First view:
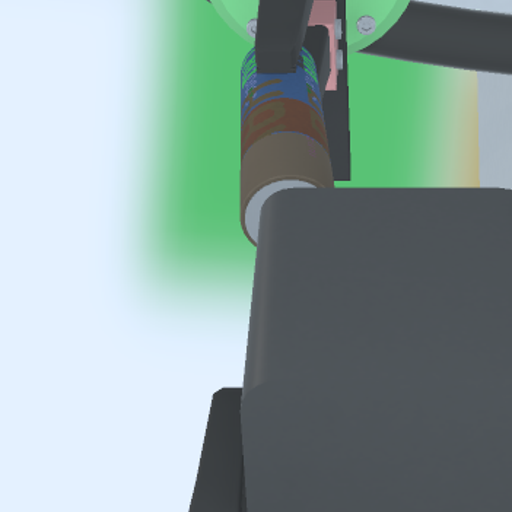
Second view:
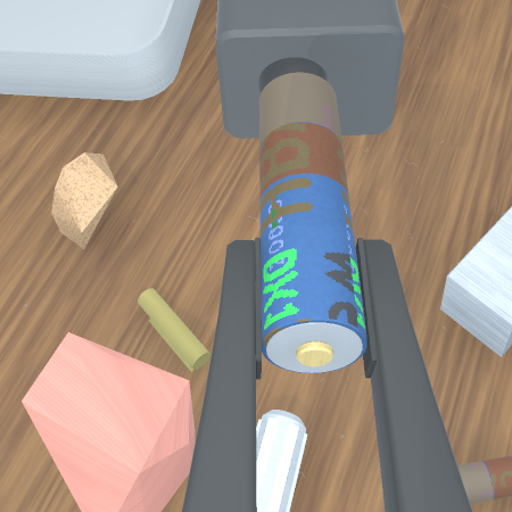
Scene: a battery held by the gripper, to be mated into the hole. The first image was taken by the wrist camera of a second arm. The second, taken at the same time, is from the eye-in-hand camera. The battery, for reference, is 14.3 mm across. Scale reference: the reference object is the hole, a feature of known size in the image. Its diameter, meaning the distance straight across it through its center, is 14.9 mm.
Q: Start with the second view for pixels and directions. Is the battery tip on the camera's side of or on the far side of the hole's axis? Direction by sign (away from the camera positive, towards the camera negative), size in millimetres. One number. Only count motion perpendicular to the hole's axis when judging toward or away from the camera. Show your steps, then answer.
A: The second view: leading end at (297, 100), hole at (293, 83)
The first view: leading end at (289, 218), hole at (373, 287)
Let g be the gap along the axis, d the offset away from the second view's camera, and s the offset to the right in the second view
s ≈ 0.7 mm
In the second view it looks 3.3 mm out along the axis: 0.7 g + 0.71 d = 3.3
In the first view it looks -11.4 mm across the axis (right is positive): 0.99 d - 0.14 s = -11.4
Solving: g = 16.3 mm, d = -11.4 mm
Answer: -11.4

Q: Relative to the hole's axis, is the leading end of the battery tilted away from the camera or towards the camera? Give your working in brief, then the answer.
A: If it were straight, the battery would be seen about 46° from end-on
It's seen about 42° from end-on
Its tail end leans 46 - 42 = 4° towards the camera, so its leading end points away from the camera
Answer: Away

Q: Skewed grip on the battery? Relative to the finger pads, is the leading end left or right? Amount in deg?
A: 0°
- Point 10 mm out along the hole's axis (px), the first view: (370, 242)
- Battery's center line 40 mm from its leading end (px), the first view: (280, 96)
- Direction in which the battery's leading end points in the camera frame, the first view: [0.07, 0.56, -0.83]
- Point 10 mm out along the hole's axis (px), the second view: (295, 117)
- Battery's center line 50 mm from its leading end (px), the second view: (314, 349)
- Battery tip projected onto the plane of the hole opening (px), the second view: (294, 42)
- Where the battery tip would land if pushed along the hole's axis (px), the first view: (286, 288)

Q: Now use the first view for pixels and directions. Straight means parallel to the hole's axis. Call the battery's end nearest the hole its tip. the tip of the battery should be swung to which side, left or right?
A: left
